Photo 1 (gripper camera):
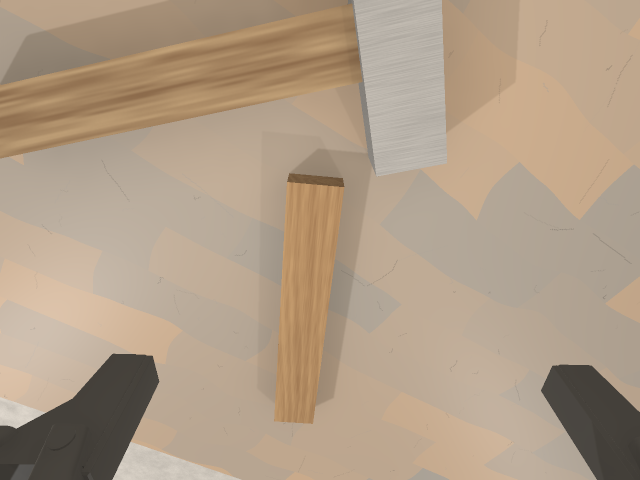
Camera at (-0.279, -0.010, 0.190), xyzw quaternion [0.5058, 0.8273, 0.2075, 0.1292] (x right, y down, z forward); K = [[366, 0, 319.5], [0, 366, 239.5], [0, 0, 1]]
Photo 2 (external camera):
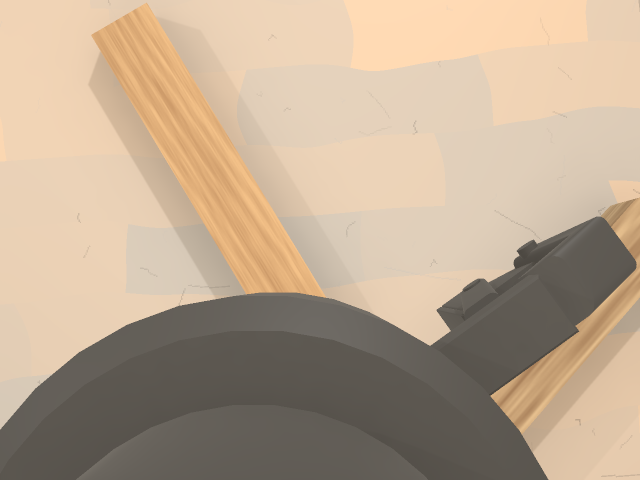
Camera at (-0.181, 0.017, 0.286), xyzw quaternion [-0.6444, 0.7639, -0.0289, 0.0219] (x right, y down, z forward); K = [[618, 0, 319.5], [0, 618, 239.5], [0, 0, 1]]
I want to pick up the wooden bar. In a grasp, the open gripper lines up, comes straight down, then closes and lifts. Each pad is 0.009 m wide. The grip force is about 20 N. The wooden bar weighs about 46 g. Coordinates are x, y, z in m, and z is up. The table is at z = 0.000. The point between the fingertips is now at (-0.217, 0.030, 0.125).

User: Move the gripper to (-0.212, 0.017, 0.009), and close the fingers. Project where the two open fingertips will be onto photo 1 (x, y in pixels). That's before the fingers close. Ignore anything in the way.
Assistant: (216, 195) and (401, 200)

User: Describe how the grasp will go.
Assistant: It's held firmly, and lifts cleanly.

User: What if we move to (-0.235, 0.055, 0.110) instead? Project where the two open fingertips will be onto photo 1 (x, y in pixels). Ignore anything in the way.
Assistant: (279, 317) and (627, 326)

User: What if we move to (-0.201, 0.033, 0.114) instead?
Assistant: (165, 376) and (492, 384)

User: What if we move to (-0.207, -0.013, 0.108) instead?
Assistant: (17, 295) and (370, 304)
